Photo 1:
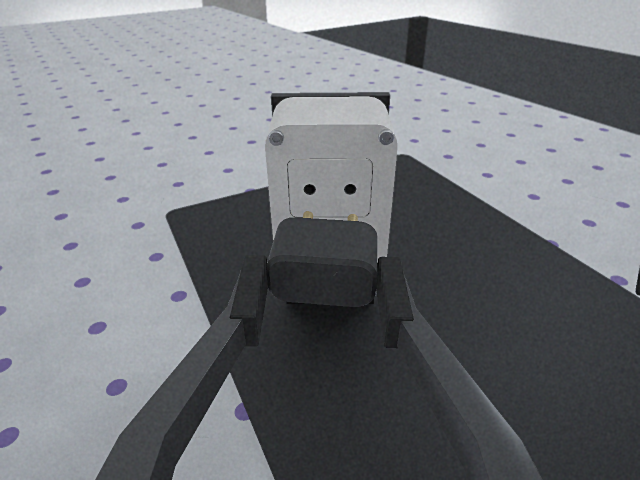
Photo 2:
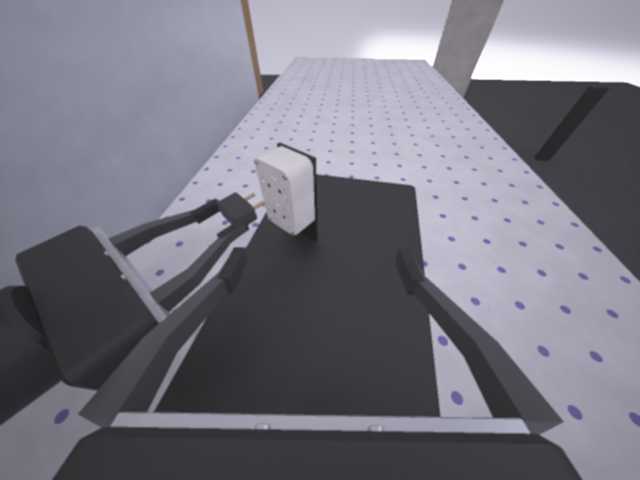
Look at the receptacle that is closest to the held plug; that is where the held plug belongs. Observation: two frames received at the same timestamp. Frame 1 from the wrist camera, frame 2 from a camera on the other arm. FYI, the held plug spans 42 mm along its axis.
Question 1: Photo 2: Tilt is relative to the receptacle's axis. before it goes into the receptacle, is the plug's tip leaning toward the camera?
yes

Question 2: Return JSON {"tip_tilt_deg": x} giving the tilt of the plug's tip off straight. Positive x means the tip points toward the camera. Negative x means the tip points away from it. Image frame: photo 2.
{"tip_tilt_deg": 6}

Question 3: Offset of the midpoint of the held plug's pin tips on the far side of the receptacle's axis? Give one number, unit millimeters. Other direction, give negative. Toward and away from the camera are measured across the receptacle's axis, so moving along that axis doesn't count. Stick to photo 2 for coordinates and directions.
-0.1
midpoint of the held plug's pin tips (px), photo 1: [330, 215]
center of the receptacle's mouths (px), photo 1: [329, 189]
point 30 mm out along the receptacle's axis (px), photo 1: [330, 224]
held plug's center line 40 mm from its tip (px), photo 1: [321, 281]
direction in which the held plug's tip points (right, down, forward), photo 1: [0.10, -0.62, 0.77]
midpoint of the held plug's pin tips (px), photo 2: [259, 197]
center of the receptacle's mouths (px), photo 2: [274, 188]
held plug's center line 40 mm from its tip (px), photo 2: [228, 216]
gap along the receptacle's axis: 23.2 mm
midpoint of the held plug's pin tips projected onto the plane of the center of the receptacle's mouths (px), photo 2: [274, 188]
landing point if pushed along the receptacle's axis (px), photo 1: [330, 189]
